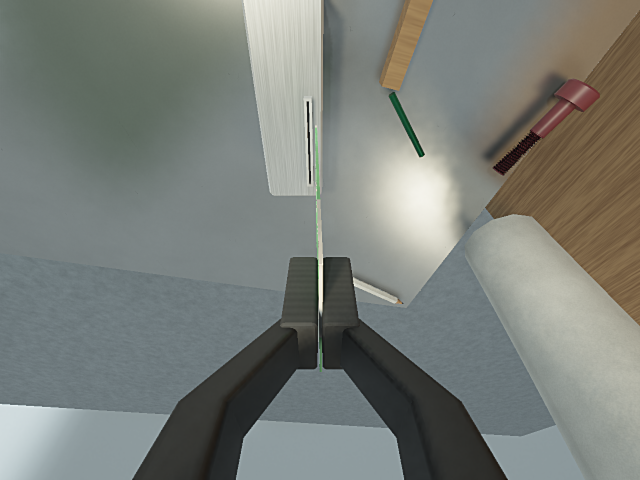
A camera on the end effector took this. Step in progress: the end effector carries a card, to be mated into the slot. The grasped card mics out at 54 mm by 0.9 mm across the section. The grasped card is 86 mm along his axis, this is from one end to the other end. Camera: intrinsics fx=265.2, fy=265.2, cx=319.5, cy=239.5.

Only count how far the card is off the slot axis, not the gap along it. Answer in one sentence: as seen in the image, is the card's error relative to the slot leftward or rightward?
Its error is rightward.
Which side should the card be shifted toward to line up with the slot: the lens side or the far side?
the far side
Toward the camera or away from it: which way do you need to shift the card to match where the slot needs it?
Away
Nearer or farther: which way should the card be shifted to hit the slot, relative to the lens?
Farther
